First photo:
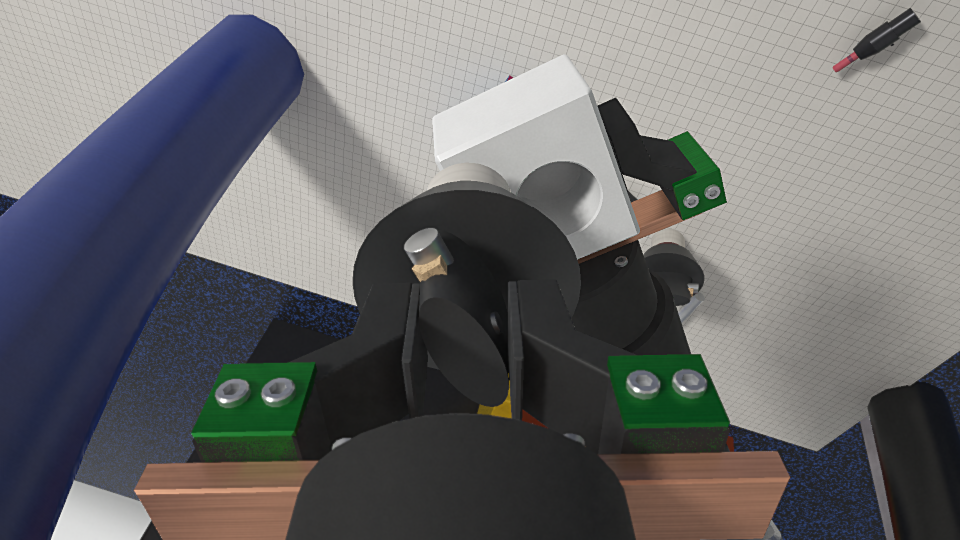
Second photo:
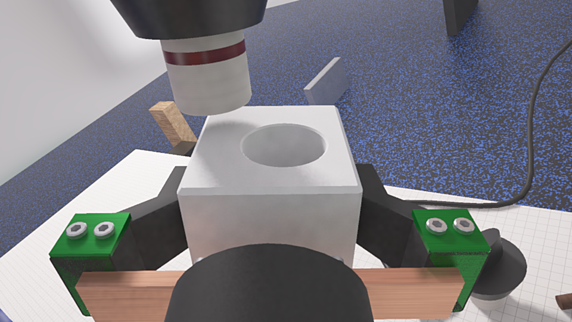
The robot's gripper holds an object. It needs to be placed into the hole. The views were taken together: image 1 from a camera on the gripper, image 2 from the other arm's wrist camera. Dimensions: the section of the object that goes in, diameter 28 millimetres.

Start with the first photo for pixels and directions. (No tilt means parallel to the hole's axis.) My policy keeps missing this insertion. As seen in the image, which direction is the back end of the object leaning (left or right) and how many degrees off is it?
Left, 4 degrees
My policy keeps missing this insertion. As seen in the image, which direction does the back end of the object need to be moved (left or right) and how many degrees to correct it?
Right, 4 degrees
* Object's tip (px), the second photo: (214, 101)
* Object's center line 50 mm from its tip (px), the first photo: (466, 297)
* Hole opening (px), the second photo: (284, 143)
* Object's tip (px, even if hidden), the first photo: (468, 201)
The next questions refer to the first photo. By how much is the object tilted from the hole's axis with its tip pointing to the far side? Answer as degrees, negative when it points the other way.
1
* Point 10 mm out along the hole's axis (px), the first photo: (564, 217)
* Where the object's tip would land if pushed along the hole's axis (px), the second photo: (217, 120)
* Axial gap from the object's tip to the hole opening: 7.7 mm
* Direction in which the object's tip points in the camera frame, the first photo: [-0.01, -0.58, 0.82]
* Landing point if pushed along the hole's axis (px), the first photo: (466, 189)
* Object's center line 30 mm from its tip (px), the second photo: (198, 16)
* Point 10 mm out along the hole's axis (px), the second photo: (283, 116)
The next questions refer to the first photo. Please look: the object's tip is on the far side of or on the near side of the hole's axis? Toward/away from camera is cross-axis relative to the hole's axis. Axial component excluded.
Near side
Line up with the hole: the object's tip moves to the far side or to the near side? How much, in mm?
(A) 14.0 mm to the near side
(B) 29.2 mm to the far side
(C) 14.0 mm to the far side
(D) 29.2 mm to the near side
C
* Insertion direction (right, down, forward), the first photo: [-0.09, -0.58, 0.81]
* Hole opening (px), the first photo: (558, 202)
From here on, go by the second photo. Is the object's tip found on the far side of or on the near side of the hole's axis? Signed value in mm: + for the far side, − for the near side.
21.1
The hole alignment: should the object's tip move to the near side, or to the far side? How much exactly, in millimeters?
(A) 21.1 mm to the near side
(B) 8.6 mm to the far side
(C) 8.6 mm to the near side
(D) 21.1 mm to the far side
A
